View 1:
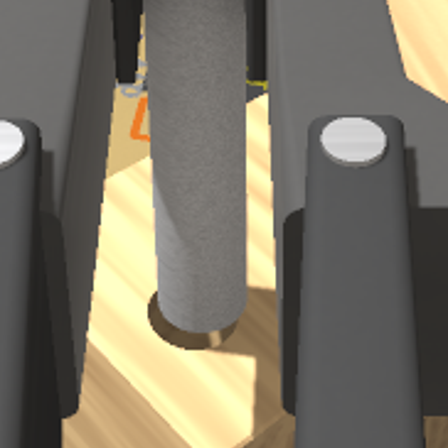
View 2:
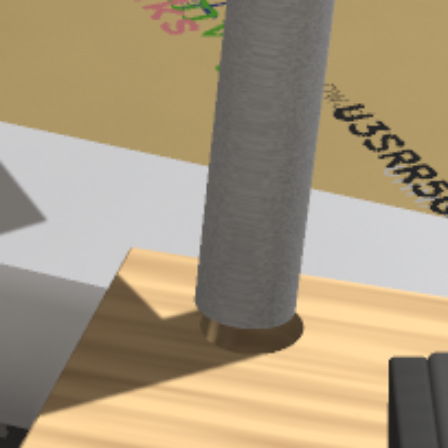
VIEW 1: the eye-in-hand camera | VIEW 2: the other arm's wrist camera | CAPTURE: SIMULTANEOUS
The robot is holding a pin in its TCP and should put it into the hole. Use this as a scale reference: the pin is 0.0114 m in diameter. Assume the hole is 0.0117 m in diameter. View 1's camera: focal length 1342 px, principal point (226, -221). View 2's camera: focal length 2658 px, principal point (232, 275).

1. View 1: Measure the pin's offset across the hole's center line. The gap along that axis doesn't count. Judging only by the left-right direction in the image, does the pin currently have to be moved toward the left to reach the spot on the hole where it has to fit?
Yes

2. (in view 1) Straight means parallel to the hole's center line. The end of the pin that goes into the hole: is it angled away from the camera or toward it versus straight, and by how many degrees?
Away from the camera, 2°

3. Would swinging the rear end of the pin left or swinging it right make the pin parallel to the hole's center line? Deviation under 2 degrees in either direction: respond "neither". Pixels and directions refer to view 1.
Right
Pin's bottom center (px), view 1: (202, 296)
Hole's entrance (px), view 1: (192, 312)
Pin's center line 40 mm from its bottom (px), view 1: (195, 48)
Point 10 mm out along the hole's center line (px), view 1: (199, 255)
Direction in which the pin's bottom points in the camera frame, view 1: [0.01, 0.89, 0.46]
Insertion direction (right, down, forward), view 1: [-0.09, 0.89, 0.44]
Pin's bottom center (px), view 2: (245, 304)
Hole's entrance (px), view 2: (252, 325)
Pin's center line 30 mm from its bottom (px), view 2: (274, 57)
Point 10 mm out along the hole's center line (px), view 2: (254, 250)
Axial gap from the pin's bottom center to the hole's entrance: 3.2 mm
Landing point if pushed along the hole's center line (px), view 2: (244, 327)
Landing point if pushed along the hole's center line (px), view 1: (200, 313)
